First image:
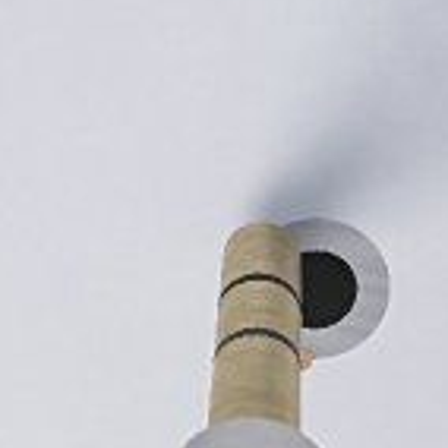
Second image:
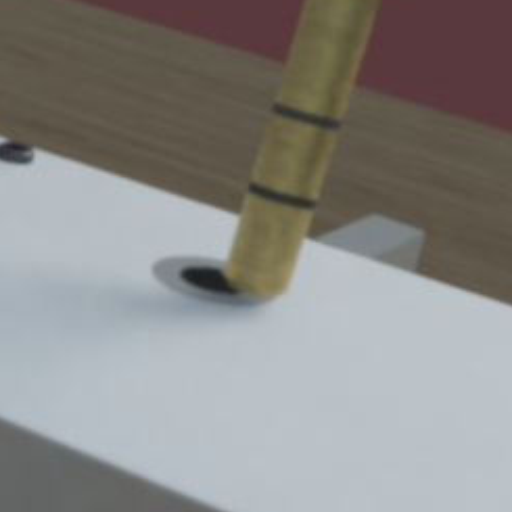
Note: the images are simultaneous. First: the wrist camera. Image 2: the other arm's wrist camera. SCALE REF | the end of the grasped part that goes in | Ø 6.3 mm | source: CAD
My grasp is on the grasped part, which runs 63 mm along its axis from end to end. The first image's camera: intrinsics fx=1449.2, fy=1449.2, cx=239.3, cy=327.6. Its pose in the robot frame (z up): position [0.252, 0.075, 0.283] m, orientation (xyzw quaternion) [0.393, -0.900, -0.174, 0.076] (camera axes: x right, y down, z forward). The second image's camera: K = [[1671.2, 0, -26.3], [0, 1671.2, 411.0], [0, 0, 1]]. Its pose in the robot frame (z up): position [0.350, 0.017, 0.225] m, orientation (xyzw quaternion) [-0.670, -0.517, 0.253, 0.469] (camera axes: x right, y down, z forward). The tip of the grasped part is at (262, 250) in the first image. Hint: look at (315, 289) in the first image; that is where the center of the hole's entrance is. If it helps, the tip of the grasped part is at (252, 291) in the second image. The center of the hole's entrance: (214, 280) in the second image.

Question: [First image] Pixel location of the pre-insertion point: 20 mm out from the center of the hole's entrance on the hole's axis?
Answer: (328, 387)
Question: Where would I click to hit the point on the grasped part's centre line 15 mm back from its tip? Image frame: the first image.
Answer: (257, 352)
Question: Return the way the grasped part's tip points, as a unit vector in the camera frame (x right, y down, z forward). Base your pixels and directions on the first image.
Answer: [0.04, -0.54, 0.84]
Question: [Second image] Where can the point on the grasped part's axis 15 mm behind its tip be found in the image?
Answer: (300, 137)
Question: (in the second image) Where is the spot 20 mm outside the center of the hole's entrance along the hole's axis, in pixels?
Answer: (259, 81)
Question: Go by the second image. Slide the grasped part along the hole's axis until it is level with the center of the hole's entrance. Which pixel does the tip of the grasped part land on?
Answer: (249, 304)
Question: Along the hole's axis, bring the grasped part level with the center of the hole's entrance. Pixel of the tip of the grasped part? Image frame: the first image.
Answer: (261, 245)
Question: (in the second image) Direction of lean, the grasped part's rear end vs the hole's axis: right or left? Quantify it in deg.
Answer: 4 degrees right
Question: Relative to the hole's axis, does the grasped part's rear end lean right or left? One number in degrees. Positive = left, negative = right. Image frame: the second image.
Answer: -4
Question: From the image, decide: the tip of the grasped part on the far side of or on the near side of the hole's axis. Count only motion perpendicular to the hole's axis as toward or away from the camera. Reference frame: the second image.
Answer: near side
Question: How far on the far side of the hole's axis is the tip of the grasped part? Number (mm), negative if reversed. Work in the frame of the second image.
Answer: -4.7
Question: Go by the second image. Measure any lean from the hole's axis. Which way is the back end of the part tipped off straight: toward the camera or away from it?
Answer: The back end is tipped away from the camera.
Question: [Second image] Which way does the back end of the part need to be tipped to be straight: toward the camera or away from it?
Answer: The back end needs to be tipped toward the camera.
